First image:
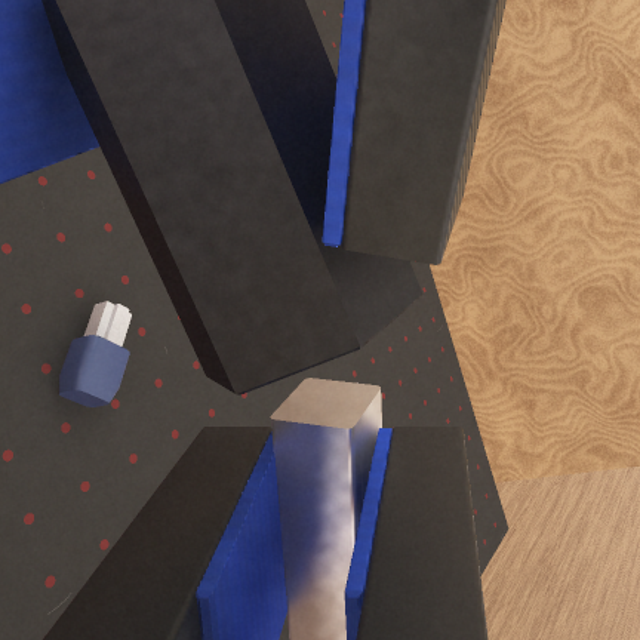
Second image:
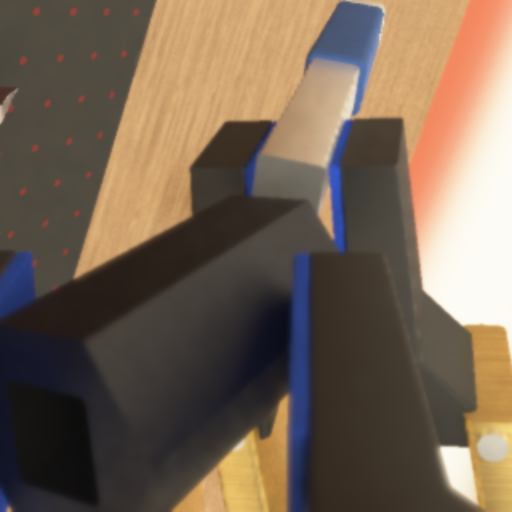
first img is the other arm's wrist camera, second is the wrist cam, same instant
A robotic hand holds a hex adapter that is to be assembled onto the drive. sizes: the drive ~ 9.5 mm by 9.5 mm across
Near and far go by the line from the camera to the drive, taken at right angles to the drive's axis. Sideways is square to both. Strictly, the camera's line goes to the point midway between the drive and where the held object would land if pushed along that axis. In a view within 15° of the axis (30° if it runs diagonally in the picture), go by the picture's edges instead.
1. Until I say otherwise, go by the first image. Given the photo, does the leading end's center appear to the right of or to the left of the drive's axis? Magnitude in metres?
Left, 0.0008 m
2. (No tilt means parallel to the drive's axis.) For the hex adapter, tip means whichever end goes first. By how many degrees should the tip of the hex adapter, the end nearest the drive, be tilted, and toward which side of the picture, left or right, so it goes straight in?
19° to the left
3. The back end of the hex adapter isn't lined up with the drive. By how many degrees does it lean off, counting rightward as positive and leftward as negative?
-19°
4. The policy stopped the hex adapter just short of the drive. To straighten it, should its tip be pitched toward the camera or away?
Its tip should be pitched away from the camera.
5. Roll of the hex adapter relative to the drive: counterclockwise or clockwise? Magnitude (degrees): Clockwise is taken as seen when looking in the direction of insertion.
Counterclockwise, 18 deg
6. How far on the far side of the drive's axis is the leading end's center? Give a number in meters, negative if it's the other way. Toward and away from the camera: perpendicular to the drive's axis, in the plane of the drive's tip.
-0.0062
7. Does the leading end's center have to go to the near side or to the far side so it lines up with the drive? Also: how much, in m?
Far side, 0.0062 m
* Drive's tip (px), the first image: (327, 401)
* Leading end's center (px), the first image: (315, 337)
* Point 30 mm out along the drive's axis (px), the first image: (311, 133)
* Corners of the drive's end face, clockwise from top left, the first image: (306, 377), (382, 386), (352, 429), (268, 418)
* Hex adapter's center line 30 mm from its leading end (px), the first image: (190, 47)
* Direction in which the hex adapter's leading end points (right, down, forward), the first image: [0.35, 0.92, 0.16]
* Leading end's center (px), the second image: (279, 272)
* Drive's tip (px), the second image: (286, 191)
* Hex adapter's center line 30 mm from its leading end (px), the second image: (111, 397)
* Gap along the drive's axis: 0.0106 m
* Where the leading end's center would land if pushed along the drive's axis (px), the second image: (293, 233)
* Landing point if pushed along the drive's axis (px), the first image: (321, 432)
